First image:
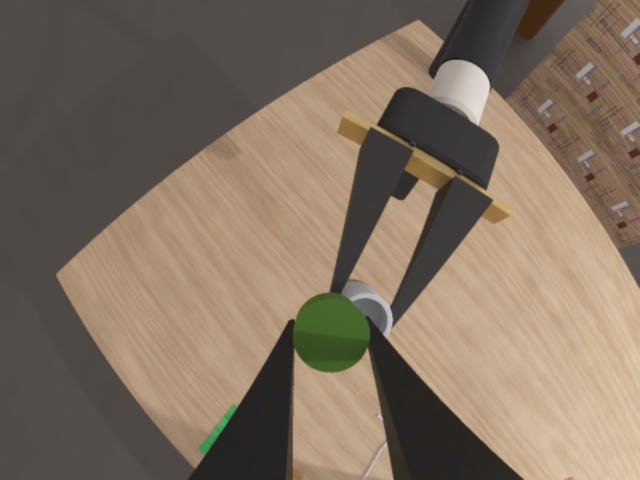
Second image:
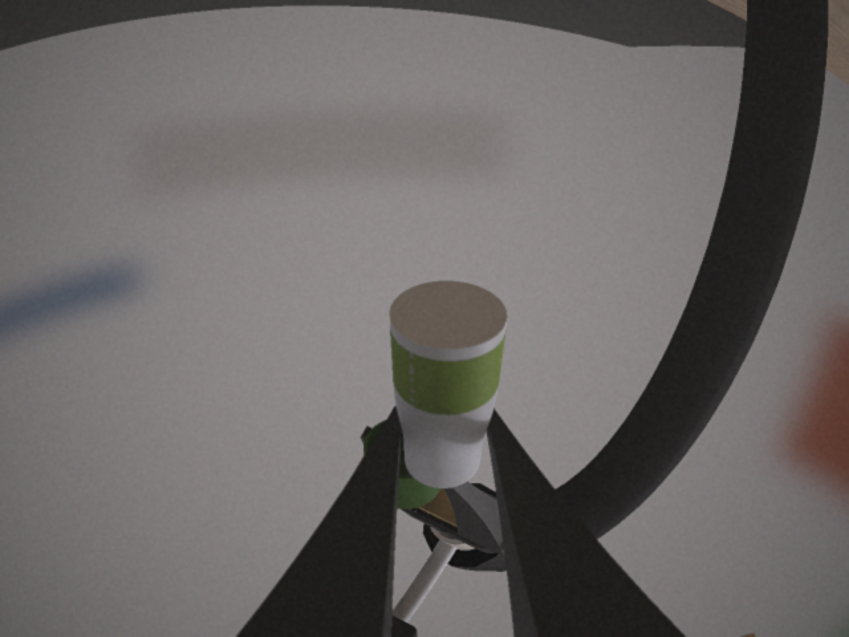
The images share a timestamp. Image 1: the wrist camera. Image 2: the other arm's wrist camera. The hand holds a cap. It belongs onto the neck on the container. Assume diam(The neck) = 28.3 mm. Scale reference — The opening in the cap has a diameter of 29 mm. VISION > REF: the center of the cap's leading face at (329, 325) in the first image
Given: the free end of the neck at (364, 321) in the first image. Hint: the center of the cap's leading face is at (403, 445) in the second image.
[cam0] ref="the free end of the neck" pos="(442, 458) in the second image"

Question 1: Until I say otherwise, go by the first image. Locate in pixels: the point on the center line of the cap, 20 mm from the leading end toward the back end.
(331, 335)

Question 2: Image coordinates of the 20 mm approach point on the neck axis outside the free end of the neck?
(371, 329)

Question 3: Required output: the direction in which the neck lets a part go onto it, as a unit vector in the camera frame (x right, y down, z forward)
[-0.02, 0.04, 1.00]

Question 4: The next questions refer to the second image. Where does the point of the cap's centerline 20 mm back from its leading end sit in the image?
(405, 474)

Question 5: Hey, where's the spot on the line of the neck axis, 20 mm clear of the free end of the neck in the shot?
(441, 487)

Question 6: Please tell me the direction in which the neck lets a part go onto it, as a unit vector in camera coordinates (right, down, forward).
[0.00, -0.81, -0.59]

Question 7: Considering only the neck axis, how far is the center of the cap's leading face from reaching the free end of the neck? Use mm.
4.0 mm

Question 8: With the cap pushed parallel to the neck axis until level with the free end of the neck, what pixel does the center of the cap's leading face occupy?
(403, 438)

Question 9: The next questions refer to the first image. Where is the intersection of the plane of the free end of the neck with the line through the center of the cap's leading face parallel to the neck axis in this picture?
(328, 324)

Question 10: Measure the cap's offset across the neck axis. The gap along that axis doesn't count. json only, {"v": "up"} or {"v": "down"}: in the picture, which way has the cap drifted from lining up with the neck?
{"v": "down"}

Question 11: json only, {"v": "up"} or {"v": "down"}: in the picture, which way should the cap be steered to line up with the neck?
{"v": "up"}

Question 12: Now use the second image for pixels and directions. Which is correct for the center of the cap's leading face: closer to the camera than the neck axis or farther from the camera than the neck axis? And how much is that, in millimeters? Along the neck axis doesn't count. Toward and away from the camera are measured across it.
Farther, 9.5 mm

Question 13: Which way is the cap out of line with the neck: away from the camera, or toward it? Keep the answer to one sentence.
It is out of line away from the camera.

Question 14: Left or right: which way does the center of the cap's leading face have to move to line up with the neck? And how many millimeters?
Right, 14.9 mm

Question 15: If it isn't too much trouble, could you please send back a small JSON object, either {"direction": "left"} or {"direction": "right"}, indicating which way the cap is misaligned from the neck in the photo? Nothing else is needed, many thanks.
{"direction": "left"}
